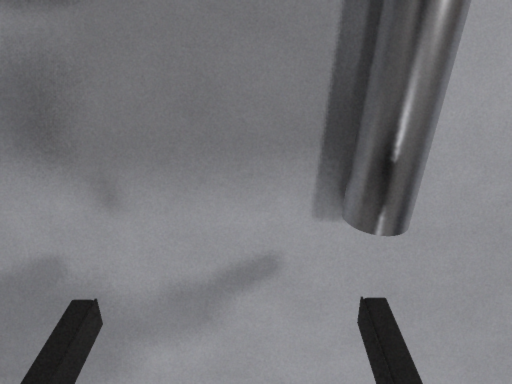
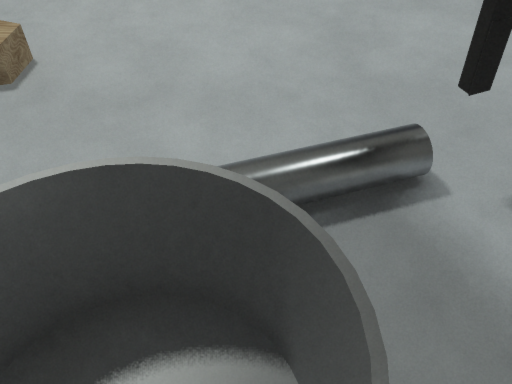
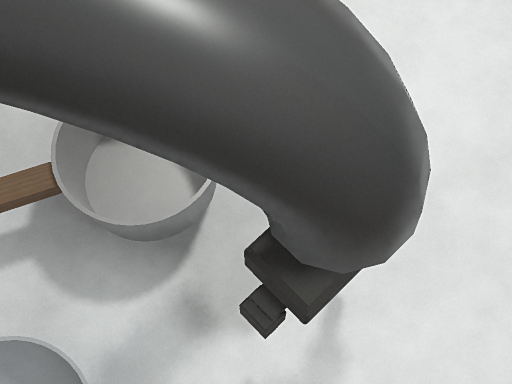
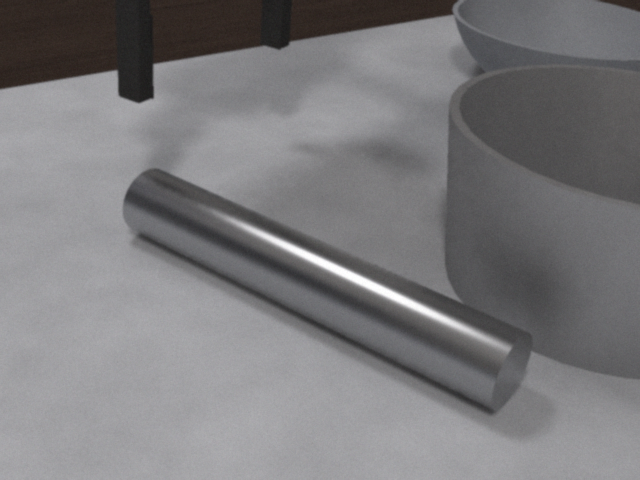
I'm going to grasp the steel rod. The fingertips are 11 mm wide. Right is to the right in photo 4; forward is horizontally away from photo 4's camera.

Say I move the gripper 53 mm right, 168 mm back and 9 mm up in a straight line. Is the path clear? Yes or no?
Yes
